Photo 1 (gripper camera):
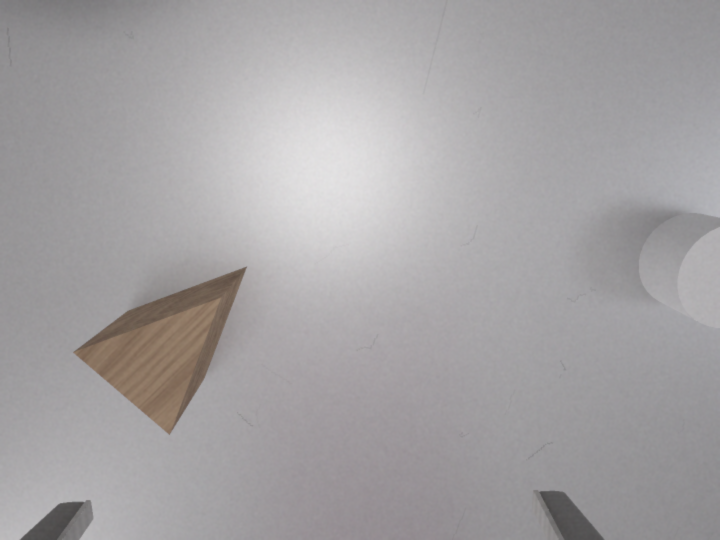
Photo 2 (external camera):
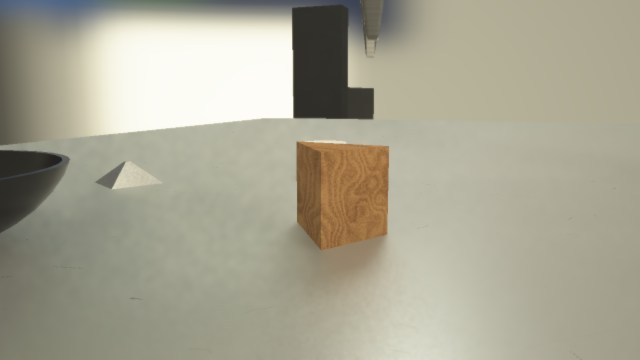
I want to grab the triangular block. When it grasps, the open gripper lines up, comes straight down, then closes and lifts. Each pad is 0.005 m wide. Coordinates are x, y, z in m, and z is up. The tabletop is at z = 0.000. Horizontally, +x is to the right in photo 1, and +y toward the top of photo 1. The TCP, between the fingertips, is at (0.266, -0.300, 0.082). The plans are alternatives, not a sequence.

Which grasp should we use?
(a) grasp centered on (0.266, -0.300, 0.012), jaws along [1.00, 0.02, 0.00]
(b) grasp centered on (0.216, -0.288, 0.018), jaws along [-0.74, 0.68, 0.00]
(b)

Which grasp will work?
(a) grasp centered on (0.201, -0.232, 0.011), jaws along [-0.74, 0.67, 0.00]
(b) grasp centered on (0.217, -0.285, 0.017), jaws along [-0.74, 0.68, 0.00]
(b)
